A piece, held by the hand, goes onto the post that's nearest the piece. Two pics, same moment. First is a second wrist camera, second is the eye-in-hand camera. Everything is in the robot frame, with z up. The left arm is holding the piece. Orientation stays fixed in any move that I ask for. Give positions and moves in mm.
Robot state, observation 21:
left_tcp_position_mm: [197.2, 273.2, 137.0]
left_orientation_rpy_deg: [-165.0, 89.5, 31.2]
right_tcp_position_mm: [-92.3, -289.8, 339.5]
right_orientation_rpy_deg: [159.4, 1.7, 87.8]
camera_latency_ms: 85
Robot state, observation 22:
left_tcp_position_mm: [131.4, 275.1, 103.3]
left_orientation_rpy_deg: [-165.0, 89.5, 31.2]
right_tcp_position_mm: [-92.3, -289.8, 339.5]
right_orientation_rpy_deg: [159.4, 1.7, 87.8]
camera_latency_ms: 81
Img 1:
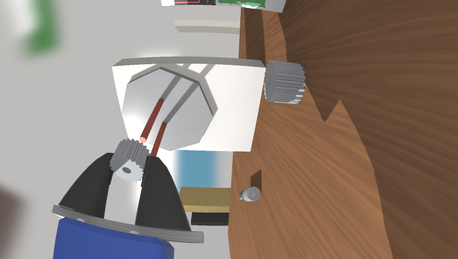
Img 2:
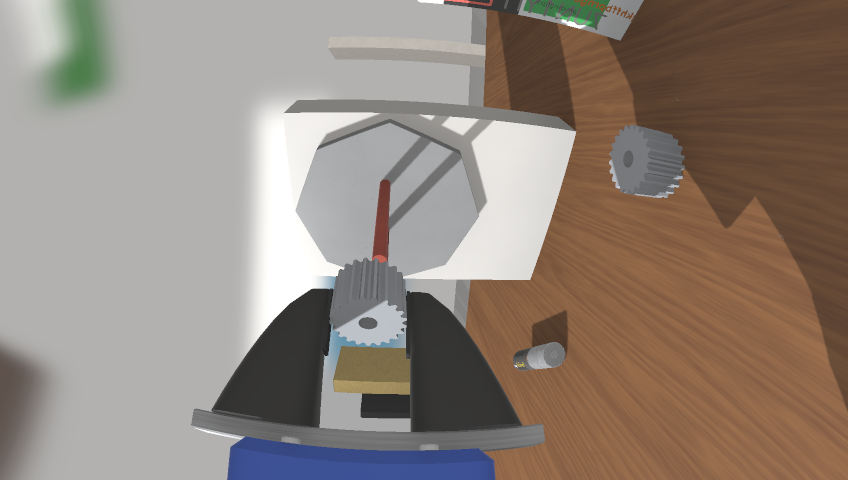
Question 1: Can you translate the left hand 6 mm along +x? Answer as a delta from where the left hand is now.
[6.0, 0.0, 0.0]
